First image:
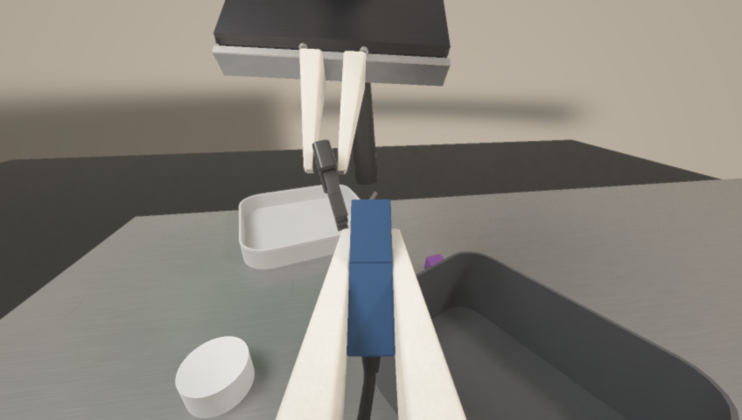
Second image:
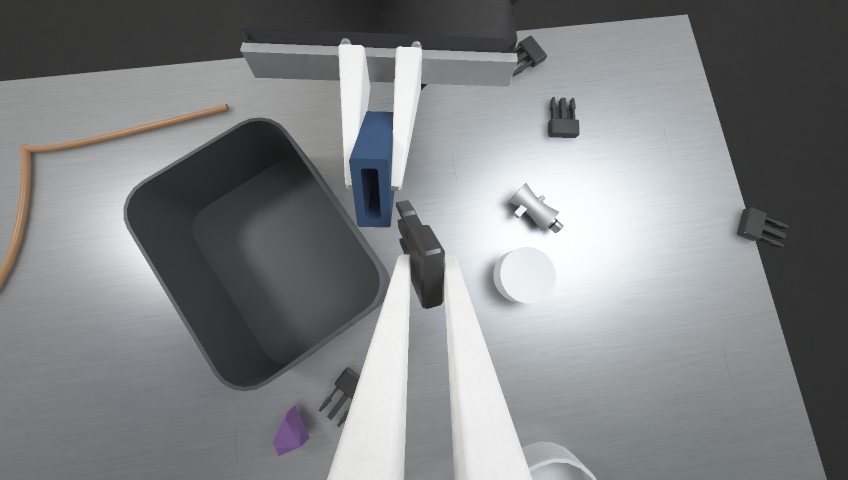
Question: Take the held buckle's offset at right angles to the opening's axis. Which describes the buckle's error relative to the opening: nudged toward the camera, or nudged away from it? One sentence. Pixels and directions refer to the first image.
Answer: It's nudged away from the camera.
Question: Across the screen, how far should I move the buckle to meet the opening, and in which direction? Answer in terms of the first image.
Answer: 12.4 mm to the right
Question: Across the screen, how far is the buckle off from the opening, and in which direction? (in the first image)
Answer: 12.4 mm to the left
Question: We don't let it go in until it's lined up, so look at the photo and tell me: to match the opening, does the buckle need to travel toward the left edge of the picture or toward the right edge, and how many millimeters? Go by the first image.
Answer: Toward the right edge, 12.4 mm
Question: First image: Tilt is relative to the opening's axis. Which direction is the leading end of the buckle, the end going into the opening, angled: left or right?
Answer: right
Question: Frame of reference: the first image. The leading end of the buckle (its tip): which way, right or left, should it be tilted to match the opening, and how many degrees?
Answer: Left, 18°
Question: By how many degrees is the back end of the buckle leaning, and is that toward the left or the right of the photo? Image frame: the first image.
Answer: 18°, toward the left.
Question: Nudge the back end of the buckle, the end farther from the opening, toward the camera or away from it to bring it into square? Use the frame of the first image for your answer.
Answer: Away from it
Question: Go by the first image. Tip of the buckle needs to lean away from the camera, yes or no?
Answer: No
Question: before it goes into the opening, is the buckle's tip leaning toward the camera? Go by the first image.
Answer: no
